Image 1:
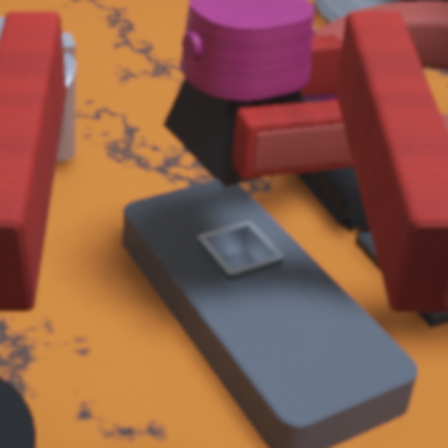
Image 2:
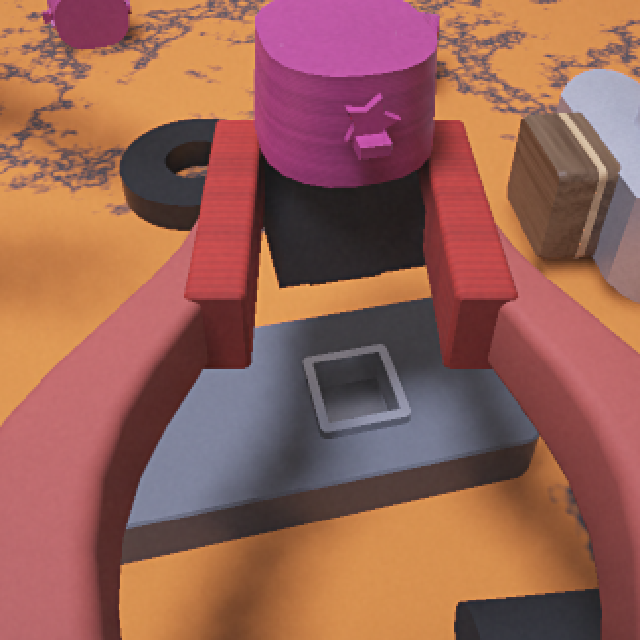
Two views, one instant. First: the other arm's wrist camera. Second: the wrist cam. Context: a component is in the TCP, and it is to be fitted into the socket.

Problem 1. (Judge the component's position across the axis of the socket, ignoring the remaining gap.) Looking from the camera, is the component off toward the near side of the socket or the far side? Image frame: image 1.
Near side
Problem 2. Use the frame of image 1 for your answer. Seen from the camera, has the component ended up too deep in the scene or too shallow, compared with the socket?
Too shallow
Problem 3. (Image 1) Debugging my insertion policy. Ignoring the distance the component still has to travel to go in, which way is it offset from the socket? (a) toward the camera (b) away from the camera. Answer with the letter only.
a
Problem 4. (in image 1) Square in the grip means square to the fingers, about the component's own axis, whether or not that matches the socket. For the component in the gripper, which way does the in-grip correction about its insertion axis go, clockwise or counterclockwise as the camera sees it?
clockwise
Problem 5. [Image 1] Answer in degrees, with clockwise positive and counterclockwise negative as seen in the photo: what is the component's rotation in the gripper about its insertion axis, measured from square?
-12°
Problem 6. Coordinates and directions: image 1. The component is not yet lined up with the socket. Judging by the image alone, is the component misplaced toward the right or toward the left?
Toward the left
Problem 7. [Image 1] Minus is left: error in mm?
-3.3 mm
